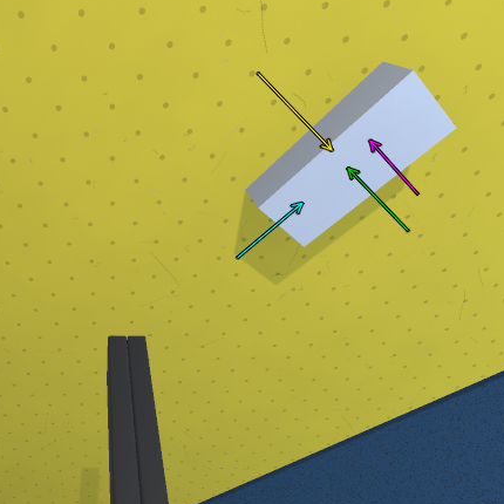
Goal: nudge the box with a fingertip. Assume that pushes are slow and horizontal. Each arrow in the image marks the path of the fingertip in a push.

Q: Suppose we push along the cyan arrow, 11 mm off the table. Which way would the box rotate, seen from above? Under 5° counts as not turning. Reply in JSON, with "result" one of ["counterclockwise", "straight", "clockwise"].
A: {"result": "straight"}
